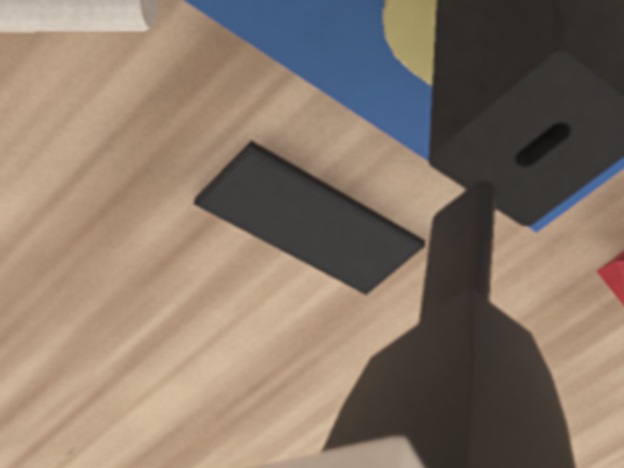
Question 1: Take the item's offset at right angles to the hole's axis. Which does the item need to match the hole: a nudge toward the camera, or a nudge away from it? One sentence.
It needs a nudge away from the camera.
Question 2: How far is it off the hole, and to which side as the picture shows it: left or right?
8.0 mm to the left
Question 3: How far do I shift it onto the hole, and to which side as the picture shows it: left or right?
8.0 mm to the right
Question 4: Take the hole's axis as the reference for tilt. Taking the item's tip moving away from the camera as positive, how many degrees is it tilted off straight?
5°
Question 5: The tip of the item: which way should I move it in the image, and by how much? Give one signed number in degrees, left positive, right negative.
3°
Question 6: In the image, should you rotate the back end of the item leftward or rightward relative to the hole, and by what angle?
Rightward, 3°
